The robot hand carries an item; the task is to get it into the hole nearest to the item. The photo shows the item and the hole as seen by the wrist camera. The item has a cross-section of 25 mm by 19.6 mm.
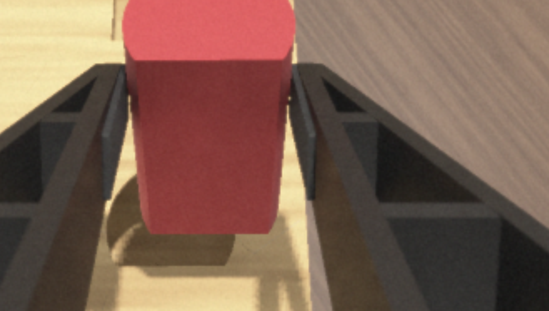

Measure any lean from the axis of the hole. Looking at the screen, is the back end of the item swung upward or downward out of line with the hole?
upward
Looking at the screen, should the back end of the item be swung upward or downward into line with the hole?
downward
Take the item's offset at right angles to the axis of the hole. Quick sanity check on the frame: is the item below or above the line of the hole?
Above
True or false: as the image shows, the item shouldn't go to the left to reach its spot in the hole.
False
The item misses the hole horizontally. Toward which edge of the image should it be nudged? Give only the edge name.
left
